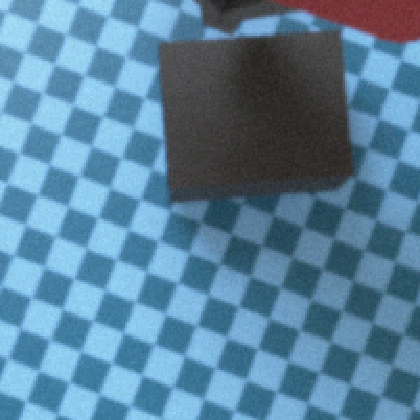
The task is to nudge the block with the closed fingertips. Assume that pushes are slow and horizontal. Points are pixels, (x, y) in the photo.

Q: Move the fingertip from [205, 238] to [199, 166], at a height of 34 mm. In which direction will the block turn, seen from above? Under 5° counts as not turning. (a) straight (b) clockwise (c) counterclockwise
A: b
